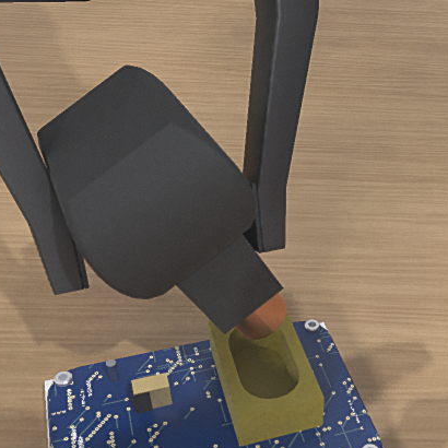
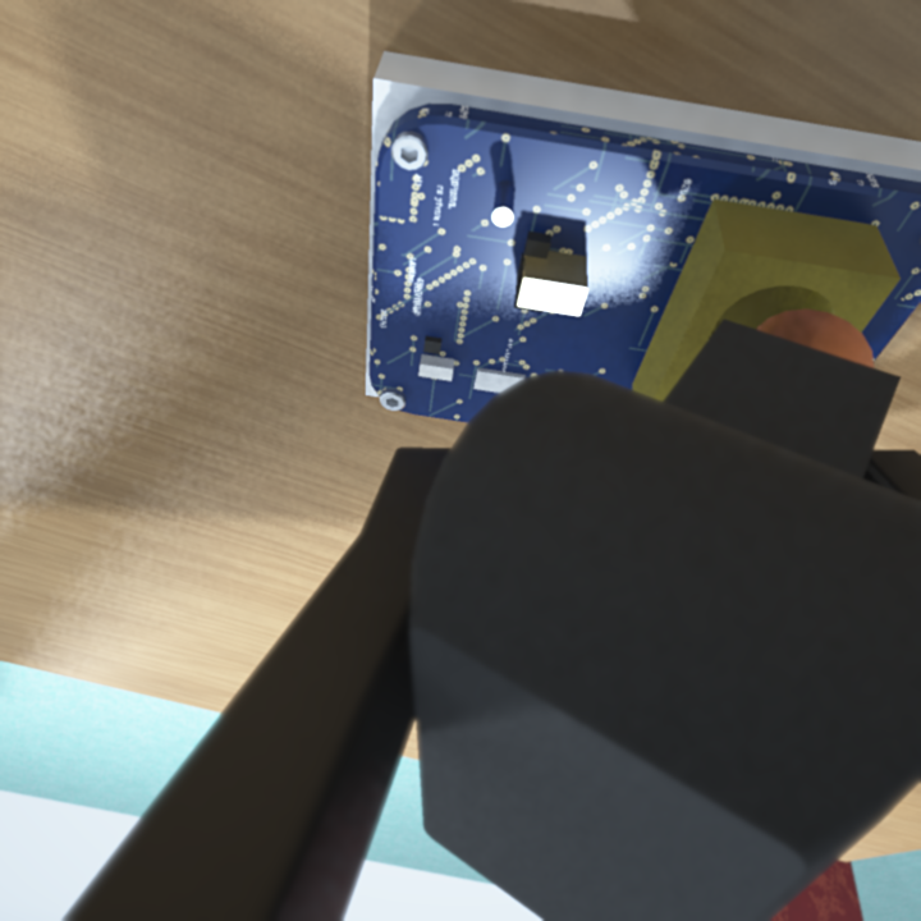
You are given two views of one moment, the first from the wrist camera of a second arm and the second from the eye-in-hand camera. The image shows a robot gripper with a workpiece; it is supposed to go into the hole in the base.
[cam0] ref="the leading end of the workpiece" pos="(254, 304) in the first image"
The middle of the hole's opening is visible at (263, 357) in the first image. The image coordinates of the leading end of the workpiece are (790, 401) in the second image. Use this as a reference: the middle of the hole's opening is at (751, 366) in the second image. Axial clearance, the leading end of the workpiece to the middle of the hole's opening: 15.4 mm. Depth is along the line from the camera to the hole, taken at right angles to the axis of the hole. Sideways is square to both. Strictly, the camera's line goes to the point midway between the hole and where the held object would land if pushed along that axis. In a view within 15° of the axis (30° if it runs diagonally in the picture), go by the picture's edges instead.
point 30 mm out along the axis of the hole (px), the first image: (261, 285)
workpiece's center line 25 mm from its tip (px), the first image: (209, 252)
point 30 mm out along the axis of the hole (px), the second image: (784, 515)
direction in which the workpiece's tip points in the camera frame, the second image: [0.55, -0.58, 0.60]
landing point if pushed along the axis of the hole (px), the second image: (772, 330)
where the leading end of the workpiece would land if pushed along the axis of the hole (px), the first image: (256, 339)
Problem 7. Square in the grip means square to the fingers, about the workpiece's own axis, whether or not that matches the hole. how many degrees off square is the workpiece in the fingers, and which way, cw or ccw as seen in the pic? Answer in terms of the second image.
1.6° cw
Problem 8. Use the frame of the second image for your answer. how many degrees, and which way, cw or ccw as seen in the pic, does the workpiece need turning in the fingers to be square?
1.6° ccw
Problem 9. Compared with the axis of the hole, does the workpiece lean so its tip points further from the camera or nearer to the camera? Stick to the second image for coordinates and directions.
further
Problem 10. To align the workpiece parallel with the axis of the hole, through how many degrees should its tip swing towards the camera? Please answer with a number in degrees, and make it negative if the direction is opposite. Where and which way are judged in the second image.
19.4
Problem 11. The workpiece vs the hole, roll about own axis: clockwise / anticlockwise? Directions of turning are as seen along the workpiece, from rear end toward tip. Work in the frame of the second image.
anticlockwise
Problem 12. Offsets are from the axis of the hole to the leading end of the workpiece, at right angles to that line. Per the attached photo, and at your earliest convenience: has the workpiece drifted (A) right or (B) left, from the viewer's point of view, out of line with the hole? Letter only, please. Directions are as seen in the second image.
A
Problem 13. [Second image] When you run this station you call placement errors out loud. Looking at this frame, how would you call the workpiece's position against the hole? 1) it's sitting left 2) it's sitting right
2
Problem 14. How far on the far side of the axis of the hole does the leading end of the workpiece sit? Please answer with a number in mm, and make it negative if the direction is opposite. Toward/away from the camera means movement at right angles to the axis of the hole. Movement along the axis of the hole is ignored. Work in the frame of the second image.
-6.8
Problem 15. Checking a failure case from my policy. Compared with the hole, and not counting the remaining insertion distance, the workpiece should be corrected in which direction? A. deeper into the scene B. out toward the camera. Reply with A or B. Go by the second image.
A
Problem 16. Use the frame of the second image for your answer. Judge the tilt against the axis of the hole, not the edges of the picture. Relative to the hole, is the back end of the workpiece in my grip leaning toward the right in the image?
No
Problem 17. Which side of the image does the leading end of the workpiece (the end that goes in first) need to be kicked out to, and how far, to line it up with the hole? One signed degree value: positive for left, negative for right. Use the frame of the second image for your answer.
22.2°
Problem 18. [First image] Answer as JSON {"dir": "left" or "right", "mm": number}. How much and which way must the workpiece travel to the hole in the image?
{"dir": "right", "mm": 2.0}
